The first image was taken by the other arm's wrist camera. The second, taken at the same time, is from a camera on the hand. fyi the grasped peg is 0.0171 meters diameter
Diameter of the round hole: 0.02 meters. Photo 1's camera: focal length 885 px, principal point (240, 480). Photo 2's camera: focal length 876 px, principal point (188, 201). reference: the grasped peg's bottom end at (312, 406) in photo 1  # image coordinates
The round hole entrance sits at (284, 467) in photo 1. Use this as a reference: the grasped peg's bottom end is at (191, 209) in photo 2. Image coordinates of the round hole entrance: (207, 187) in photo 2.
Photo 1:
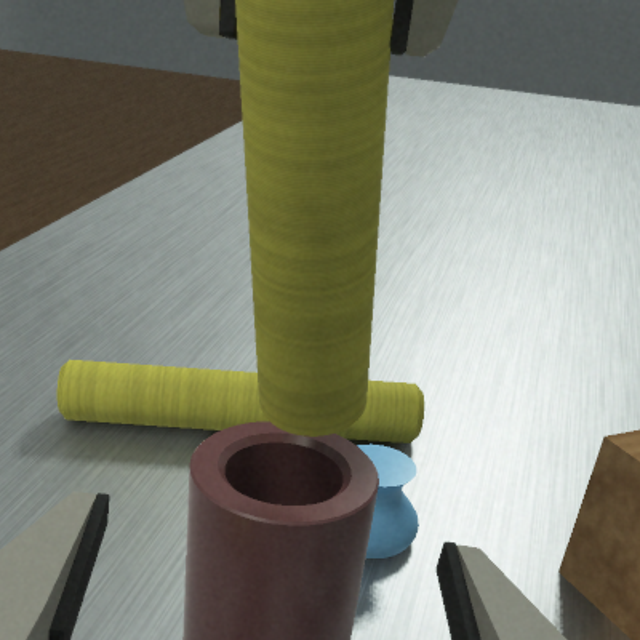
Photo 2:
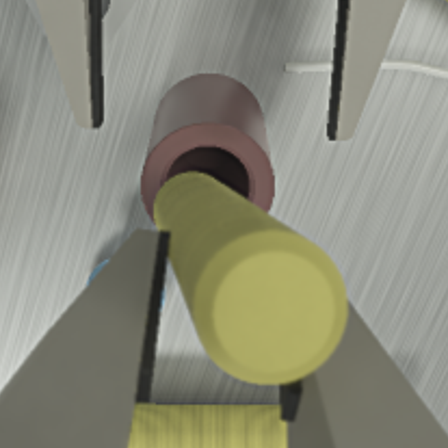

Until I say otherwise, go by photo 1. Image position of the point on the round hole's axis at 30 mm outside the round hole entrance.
(303, 296)

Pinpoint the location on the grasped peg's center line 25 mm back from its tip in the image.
(313, 277)

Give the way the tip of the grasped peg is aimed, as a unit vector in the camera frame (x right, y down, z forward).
[0.06, 0.66, 0.75]

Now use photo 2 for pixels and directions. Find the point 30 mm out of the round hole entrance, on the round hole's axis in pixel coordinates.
(206, 240)

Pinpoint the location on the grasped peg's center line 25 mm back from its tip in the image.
(202, 223)

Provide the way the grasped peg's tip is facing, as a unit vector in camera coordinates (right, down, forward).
[-0.08, -0.10, 0.99]

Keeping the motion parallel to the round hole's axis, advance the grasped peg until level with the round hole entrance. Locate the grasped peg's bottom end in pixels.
(192, 192)

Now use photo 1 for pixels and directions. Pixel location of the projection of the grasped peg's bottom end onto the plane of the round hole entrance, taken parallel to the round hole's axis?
(305, 465)

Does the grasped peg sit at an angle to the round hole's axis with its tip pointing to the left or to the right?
Right

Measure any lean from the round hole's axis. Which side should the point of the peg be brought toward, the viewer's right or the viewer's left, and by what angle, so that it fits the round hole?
The viewer's left, 5°

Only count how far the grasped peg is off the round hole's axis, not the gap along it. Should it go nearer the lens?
Yes

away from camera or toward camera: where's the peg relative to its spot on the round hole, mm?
away from camera, 1.3 mm

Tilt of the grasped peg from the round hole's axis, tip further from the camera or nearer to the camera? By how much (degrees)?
16° further

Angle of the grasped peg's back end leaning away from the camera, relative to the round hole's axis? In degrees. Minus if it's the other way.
-16
